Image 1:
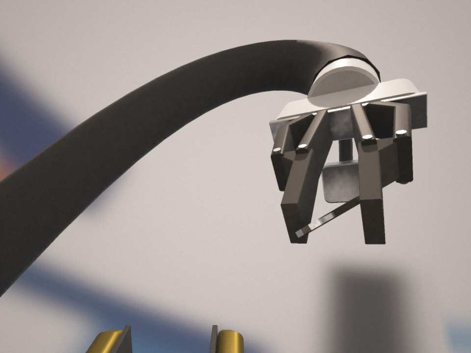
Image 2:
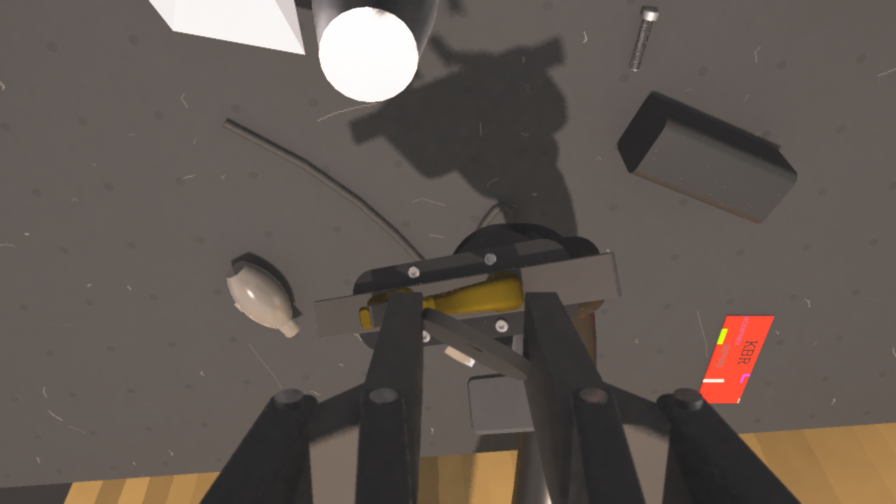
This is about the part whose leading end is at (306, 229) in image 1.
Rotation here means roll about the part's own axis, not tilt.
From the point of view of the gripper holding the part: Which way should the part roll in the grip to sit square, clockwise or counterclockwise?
counterclockwise
